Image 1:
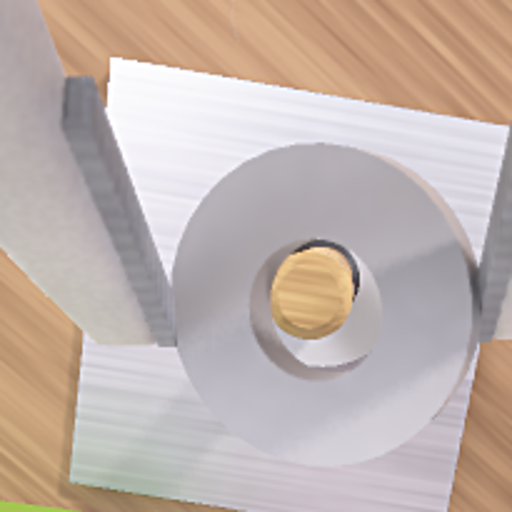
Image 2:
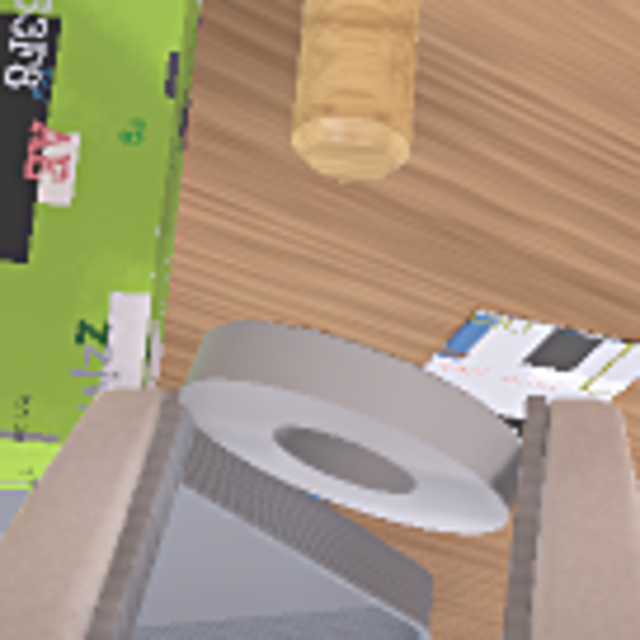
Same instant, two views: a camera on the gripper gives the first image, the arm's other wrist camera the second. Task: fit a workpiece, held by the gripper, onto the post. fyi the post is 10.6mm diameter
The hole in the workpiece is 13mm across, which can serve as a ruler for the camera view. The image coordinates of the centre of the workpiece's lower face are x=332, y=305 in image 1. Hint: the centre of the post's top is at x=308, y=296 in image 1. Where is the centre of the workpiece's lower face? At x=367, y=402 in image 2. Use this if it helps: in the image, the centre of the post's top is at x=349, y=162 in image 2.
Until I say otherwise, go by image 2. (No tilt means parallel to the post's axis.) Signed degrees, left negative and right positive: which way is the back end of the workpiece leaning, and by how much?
-16°
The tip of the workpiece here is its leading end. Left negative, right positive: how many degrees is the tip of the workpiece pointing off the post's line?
16°
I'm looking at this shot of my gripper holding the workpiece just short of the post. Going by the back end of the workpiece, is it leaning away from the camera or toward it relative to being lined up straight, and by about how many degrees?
Away from the camera, 4°
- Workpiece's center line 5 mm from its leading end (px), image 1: x=316, y=310
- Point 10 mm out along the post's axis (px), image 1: x=305, y=301
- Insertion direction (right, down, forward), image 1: [0.01, -0.25, 0.97]
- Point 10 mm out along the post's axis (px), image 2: x=341, y=262
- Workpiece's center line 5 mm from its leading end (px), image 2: x=347, y=455
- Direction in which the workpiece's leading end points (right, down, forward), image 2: [0.31, -0.90, 0.30]
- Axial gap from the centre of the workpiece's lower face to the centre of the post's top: 23 mm
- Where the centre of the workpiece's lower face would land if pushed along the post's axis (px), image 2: x=385, y=160
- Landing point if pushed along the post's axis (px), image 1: x=336, y=293
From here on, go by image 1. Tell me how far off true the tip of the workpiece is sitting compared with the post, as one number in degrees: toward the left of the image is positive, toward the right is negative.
-17°
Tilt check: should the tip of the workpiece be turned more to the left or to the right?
left
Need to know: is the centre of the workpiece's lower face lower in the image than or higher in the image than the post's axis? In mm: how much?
0 mm
